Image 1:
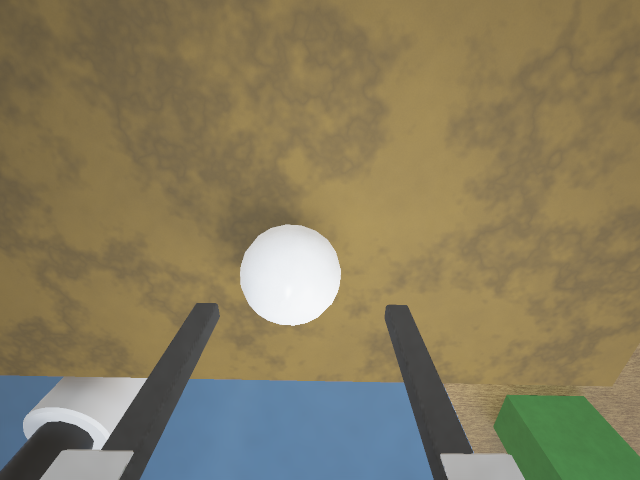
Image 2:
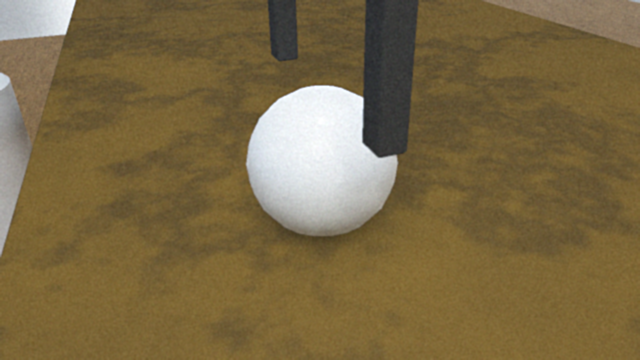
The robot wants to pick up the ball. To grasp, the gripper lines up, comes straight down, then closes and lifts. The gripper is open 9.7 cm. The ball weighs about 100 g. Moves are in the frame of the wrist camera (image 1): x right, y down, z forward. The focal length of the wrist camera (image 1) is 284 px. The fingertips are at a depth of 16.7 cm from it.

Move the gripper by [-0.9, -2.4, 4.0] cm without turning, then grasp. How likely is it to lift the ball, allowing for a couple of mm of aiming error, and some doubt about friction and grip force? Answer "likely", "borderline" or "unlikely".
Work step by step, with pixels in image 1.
Open fingertips: [226, 263] and [359, 265]
Their height above the table: 2.5 cm
Way in: clear.
The fingers overlap it by 4.4 cm from their tips.
Width at the pads: 6.8 cm
Once gripped, the pads press on it head-on.
Weight: about 100 g
Center of mass: [291, 273], 0.3 cm horizontally from the middle of where it's gripped
The pads can hold that.
Answer: likely
